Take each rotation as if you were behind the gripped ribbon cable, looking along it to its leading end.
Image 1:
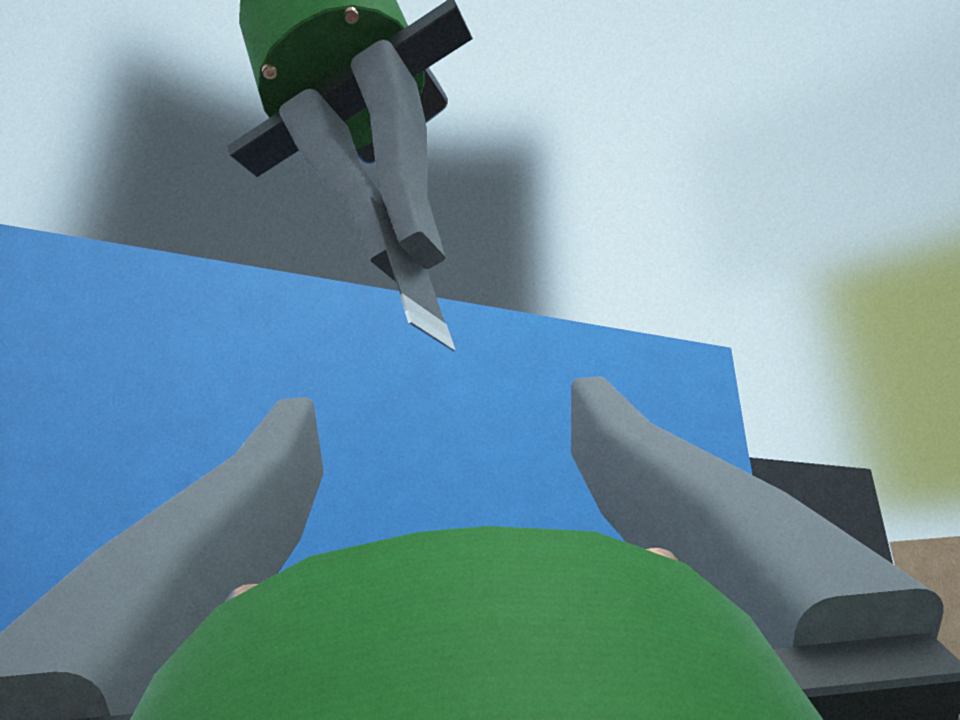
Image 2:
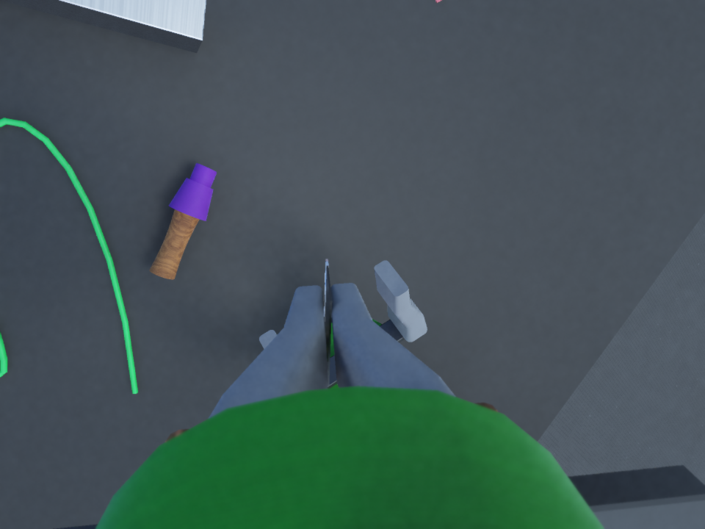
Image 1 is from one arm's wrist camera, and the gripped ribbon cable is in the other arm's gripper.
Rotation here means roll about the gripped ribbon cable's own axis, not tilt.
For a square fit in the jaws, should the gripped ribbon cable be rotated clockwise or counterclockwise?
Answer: counterclockwise
